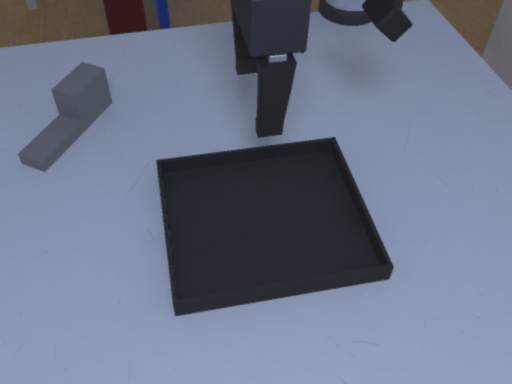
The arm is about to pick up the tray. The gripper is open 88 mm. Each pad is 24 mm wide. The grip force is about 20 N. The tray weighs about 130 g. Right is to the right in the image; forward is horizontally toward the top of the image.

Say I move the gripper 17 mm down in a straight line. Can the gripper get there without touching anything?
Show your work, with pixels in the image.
Path of the gripper's tip: (257, 99) to (257, 113)
Height above the table: 77 mm to 60 mm
Nothing is in the way.
Answer: Yes.
